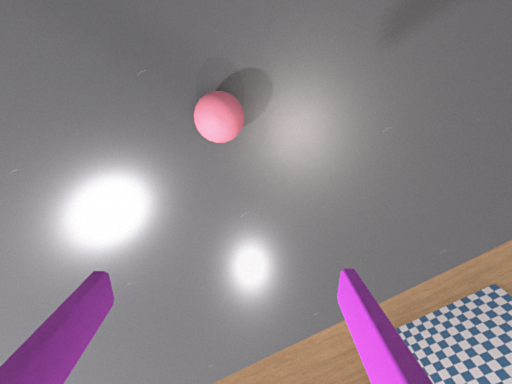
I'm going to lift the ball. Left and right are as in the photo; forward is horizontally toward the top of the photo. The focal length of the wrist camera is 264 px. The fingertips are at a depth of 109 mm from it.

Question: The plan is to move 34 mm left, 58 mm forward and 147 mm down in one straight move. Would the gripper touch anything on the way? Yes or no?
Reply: No

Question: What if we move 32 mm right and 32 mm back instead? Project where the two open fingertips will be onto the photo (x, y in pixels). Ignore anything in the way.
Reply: [196, 342] and [400, 339]

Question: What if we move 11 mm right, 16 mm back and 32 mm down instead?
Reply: [166, 270] and [337, 268]

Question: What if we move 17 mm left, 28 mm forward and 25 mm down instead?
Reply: [89, 200] and [292, 199]
